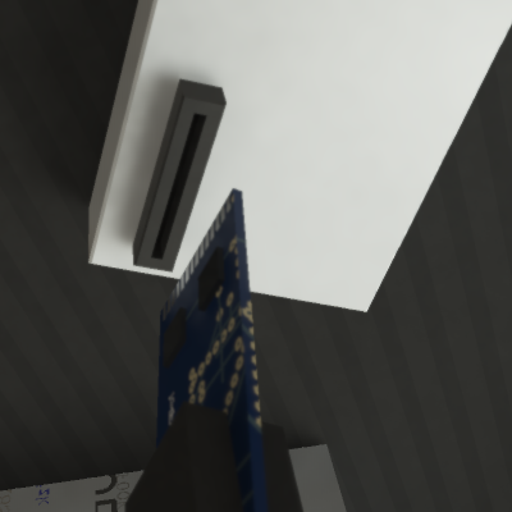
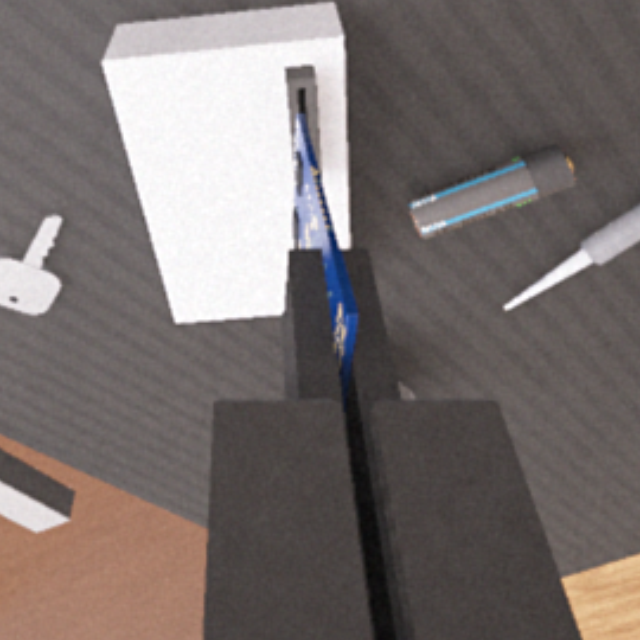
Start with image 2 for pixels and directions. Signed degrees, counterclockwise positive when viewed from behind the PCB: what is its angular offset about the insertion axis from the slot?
-8
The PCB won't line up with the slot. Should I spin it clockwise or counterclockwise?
Spin it 8° counterclockwise.
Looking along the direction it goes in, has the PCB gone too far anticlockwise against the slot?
No
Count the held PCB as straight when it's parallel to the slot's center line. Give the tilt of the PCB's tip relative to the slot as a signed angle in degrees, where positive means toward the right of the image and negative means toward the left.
-3°
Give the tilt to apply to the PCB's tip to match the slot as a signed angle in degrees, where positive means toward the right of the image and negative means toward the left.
+3°
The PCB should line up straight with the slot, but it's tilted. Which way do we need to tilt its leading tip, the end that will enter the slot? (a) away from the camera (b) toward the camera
b
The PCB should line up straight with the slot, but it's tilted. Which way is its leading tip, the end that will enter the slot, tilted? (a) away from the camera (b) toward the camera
a
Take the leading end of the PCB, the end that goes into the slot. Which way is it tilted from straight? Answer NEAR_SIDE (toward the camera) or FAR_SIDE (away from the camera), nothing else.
FAR_SIDE
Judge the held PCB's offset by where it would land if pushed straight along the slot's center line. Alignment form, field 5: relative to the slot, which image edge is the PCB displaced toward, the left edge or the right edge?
Left edge
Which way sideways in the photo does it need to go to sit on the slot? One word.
right
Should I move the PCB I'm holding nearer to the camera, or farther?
I should move it farther.
